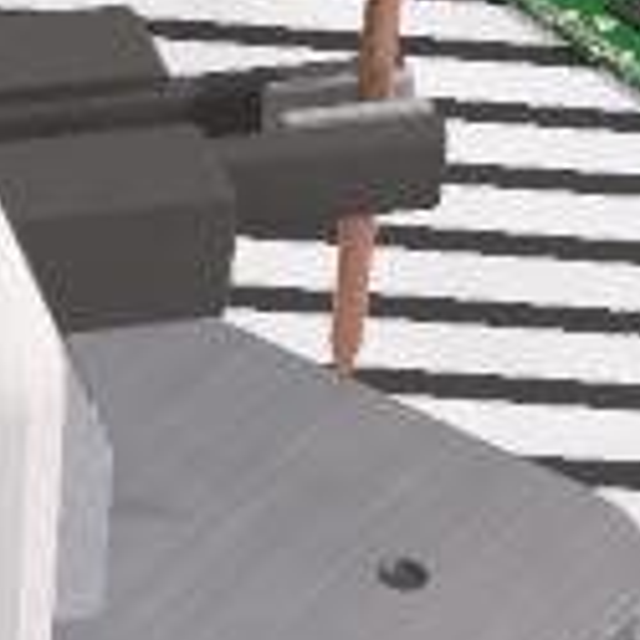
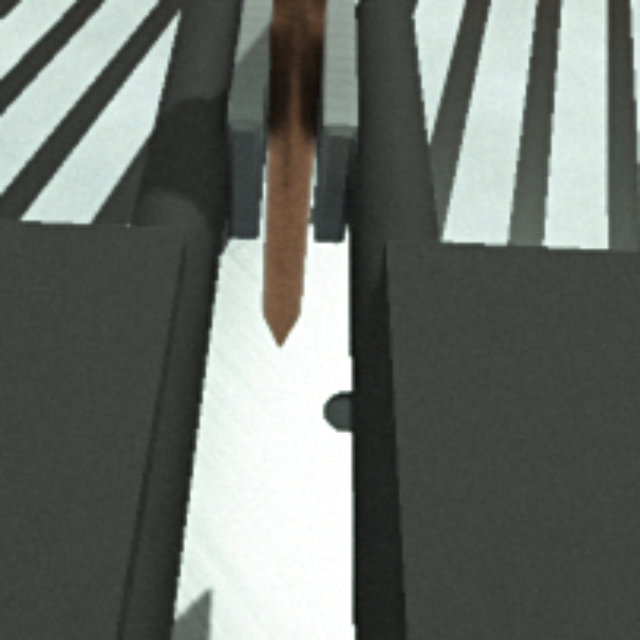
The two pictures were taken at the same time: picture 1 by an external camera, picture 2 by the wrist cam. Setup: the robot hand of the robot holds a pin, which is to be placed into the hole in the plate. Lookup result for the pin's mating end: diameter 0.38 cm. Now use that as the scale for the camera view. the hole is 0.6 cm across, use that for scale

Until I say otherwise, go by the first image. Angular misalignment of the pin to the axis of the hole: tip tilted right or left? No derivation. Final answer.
Right
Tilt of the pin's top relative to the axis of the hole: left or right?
Left
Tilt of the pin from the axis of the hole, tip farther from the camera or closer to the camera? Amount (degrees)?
Farther, 1 deg
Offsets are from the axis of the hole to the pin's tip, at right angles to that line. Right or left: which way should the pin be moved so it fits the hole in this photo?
right
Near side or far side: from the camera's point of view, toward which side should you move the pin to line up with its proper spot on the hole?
Near side
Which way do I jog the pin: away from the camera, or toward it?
toward
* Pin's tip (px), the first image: (341, 383)
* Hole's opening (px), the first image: (401, 574)
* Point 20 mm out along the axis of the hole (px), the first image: (428, 432)
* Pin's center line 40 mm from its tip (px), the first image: (375, 75)
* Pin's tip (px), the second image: (279, 345)
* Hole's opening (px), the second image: (347, 411)
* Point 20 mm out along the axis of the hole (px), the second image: (363, 299)
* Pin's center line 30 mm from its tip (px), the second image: (293, 111)
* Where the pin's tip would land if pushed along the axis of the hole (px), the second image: (271, 467)
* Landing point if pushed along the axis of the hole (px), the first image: (315, 534)
